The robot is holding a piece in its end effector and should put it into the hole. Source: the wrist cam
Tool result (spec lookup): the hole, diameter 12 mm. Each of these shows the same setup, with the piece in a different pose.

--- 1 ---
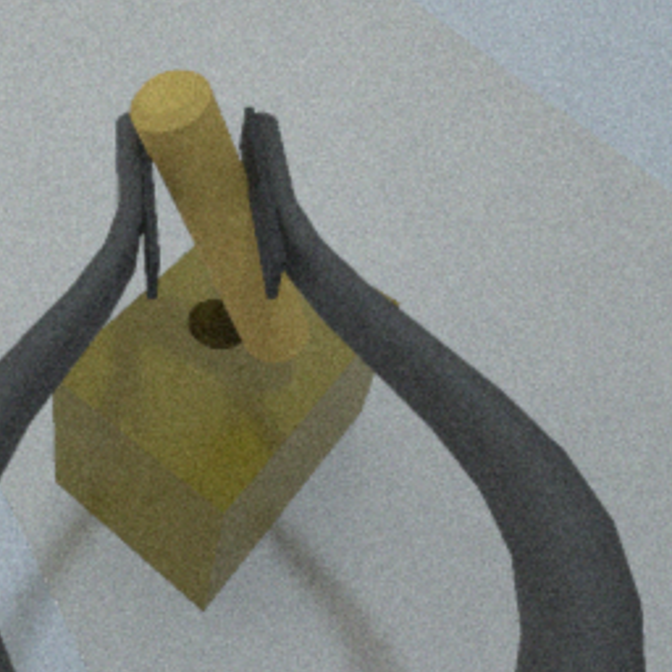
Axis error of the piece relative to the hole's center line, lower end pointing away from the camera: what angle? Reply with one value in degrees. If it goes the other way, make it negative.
9

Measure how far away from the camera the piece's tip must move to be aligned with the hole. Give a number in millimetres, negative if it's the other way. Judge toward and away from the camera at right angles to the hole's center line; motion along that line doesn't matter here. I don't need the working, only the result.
10.4

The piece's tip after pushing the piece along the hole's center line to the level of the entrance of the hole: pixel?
(268, 382)

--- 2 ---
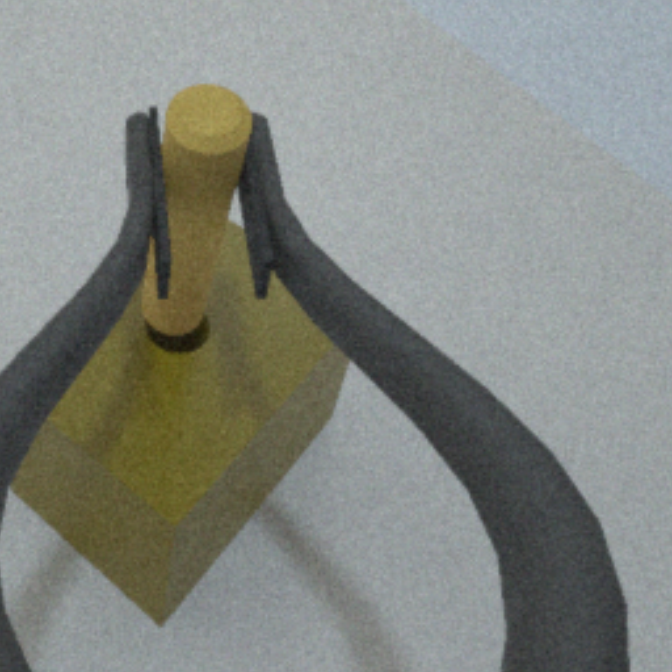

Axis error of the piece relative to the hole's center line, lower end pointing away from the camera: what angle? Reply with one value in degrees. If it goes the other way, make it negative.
13

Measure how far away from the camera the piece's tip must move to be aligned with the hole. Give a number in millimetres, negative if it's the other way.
-1.1

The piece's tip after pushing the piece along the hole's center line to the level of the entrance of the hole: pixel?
(171, 320)

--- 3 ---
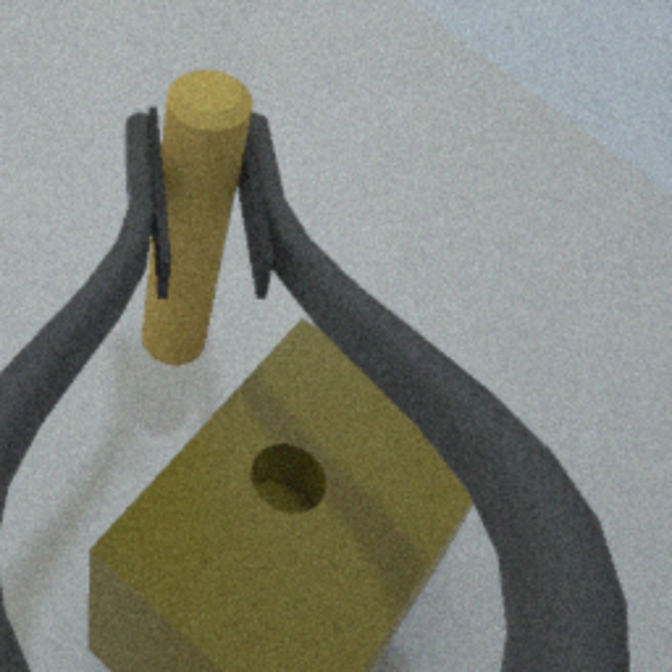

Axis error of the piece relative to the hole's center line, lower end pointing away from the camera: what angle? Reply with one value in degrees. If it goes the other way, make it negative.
4

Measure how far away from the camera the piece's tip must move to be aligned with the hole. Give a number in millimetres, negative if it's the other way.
-19.0

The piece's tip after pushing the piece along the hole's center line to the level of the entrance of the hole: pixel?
(172, 349)

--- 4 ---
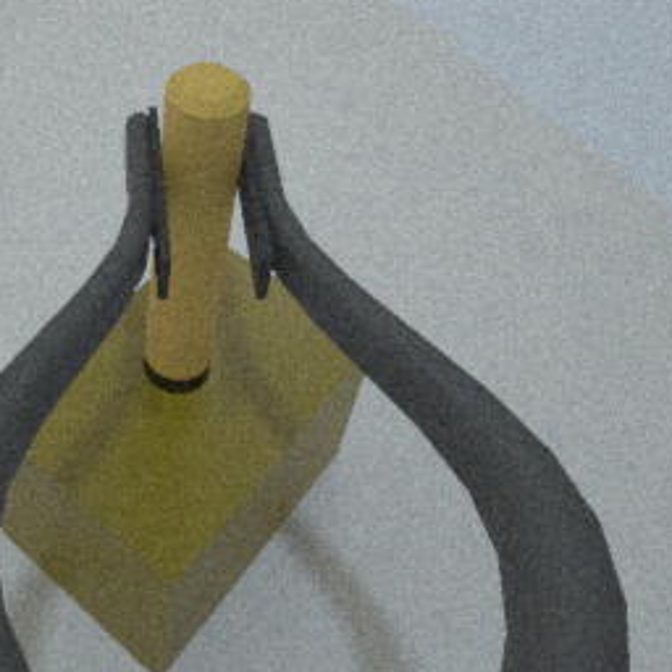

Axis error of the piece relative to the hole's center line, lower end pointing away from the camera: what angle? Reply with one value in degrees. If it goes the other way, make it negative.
0

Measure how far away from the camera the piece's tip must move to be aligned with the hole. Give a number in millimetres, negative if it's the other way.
0.0

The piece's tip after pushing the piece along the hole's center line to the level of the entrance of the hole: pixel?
(176, 364)
